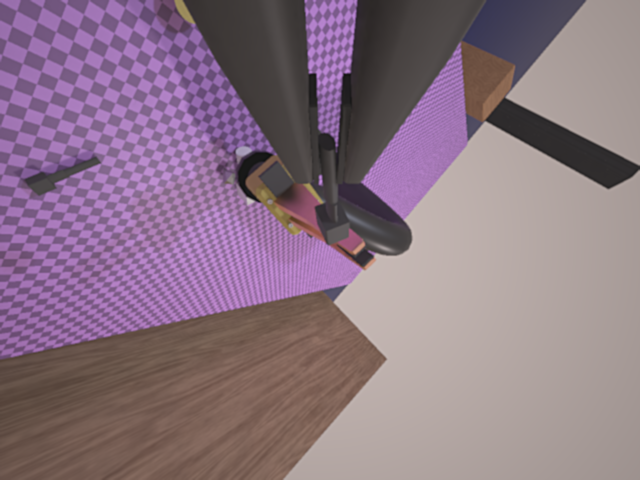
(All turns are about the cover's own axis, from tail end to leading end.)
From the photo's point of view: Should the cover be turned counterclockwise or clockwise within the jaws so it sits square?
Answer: clockwise
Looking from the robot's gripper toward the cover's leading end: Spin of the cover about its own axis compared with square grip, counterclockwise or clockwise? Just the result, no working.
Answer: counterclockwise
